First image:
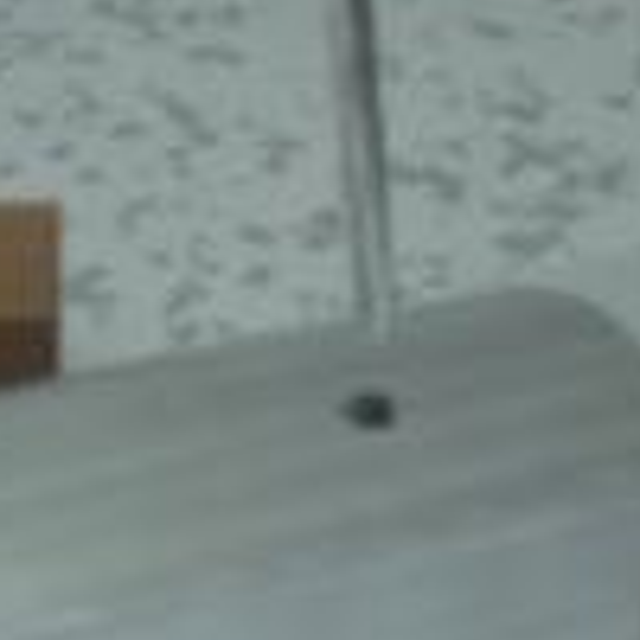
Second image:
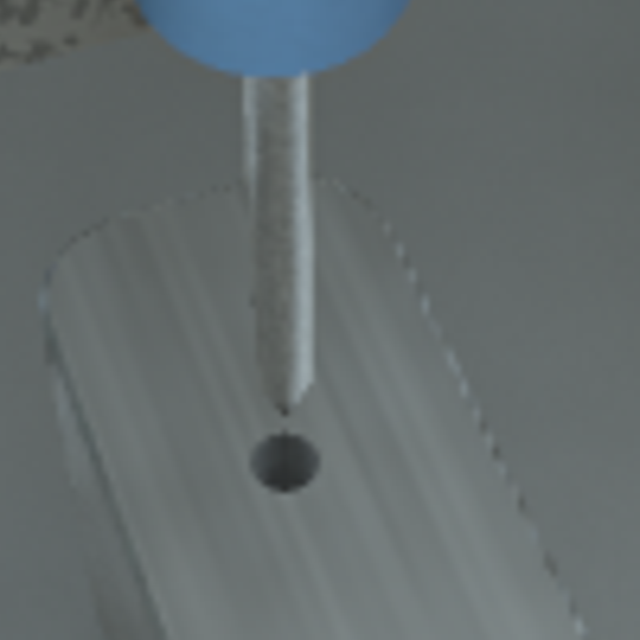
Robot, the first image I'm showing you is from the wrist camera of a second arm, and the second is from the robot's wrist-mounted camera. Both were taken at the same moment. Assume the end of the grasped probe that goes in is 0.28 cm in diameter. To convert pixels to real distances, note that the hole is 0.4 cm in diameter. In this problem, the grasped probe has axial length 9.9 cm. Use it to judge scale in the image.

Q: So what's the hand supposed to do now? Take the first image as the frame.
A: Tilt the grasped probe's top 8 degrees right, pivoting on its bottom. Then slide it straight in.
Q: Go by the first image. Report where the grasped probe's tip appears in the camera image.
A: (378, 352)
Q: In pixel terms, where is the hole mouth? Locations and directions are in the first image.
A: (370, 411)
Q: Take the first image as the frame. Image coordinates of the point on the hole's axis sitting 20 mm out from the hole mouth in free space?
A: (391, 142)
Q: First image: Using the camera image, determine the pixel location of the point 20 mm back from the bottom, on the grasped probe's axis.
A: (355, 77)
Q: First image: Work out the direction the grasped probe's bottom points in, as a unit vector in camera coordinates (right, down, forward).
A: [0.03, 0.82, 0.57]
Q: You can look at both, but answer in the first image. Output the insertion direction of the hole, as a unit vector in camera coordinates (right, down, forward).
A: [-0.10, 0.83, 0.55]
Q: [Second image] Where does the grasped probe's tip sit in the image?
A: (284, 413)
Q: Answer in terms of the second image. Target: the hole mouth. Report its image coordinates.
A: (285, 462)
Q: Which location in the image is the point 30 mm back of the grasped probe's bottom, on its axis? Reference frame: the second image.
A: (276, 96)
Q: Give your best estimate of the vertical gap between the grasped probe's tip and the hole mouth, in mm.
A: 4.6 mm
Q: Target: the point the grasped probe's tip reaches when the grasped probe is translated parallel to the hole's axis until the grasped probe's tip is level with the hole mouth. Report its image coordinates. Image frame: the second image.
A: (285, 458)
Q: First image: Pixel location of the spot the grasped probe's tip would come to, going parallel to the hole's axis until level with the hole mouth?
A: (374, 411)
